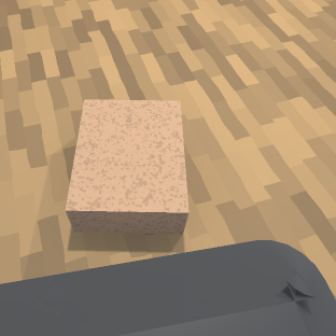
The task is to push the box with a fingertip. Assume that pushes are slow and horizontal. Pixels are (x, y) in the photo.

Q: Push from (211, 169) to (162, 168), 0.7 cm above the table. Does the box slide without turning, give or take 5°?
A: Yes.

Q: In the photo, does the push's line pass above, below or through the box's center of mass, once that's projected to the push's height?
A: Through it

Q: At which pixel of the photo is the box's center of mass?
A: (130, 162)
